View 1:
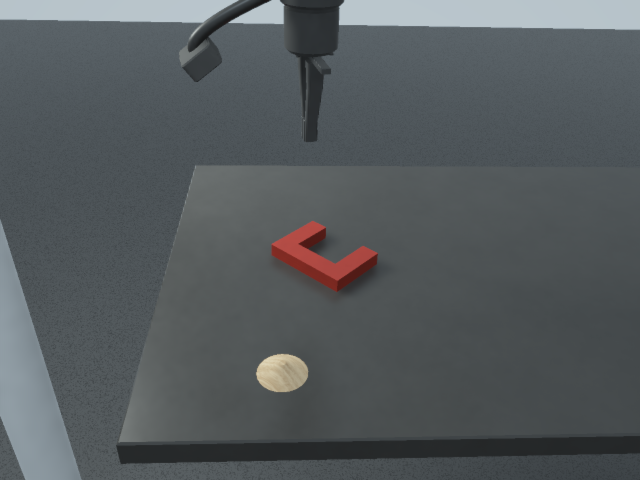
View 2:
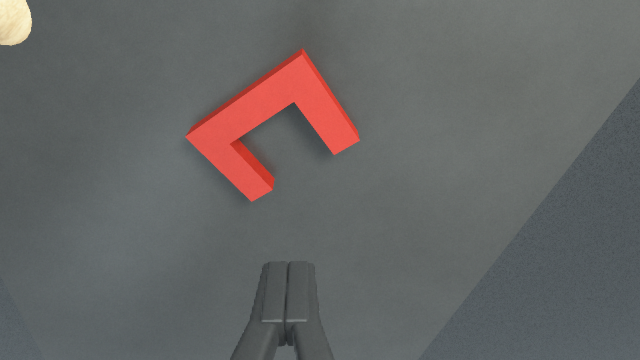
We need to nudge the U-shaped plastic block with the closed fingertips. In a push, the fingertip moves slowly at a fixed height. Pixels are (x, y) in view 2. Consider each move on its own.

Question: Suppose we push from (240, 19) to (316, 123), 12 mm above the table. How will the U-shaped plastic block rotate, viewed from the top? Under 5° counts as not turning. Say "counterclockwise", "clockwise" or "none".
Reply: clockwise

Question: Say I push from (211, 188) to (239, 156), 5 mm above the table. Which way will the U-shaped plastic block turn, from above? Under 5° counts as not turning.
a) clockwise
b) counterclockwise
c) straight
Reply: c

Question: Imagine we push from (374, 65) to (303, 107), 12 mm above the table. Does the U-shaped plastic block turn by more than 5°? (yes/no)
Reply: no

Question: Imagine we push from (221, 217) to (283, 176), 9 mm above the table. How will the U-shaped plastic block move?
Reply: It slides, and turns counterclockwise by about 25° (seen from above).

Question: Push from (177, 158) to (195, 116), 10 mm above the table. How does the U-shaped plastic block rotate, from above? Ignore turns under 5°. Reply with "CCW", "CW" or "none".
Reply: CW

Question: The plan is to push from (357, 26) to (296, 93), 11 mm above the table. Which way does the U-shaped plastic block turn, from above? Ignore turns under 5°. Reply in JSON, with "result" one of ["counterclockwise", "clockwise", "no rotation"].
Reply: {"result": "no rotation"}

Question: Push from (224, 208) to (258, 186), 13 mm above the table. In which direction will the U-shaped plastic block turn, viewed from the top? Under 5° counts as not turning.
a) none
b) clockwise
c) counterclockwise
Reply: c

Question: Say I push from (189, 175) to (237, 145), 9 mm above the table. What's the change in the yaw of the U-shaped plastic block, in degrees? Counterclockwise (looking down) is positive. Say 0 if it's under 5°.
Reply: 0
